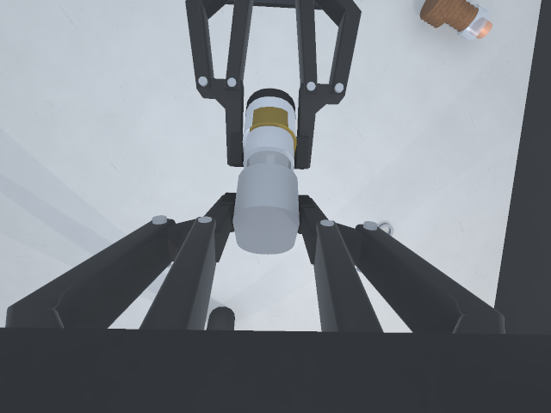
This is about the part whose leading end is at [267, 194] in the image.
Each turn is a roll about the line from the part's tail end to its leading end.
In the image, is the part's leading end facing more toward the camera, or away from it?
Away
